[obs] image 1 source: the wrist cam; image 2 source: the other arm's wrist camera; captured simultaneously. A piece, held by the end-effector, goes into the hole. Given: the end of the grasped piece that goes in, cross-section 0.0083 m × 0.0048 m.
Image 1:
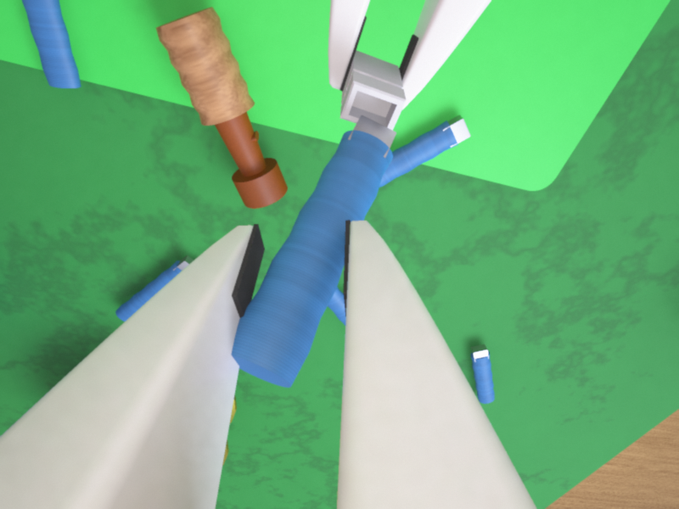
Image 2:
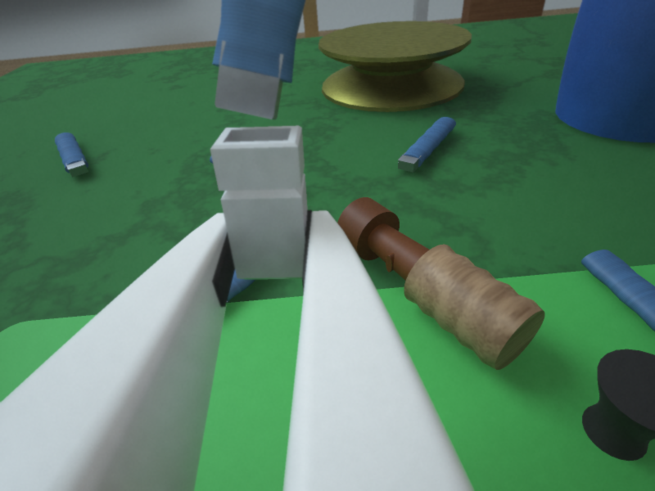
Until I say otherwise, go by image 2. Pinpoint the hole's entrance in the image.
[258, 134]
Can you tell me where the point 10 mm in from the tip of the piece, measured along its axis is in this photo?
[257, 39]
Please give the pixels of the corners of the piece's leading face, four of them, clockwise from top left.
[216, 107], [224, 108], [275, 119], [271, 119]
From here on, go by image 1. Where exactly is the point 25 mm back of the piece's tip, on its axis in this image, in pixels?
[334, 214]
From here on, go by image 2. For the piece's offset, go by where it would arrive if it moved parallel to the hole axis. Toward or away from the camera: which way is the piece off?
Away from the camera
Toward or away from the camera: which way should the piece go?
Toward the camera
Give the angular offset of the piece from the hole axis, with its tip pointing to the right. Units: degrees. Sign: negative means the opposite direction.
-17
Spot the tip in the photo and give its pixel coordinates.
[247, 113]
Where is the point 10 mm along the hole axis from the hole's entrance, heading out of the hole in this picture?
[248, 57]
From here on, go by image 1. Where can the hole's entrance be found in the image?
[372, 109]
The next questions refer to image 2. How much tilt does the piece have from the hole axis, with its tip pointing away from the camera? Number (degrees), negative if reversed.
-14
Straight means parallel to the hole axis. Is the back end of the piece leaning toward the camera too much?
No
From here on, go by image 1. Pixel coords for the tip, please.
[375, 131]
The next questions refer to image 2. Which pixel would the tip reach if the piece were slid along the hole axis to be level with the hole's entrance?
[249, 127]
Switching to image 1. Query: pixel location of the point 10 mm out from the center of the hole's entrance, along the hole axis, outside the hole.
[374, 130]
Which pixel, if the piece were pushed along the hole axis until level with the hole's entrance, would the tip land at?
[375, 127]
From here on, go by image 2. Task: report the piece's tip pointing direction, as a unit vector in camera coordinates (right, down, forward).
[-0.21, 0.94, 0.28]
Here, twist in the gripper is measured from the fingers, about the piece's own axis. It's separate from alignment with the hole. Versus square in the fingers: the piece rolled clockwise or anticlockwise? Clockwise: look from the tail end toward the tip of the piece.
Clockwise
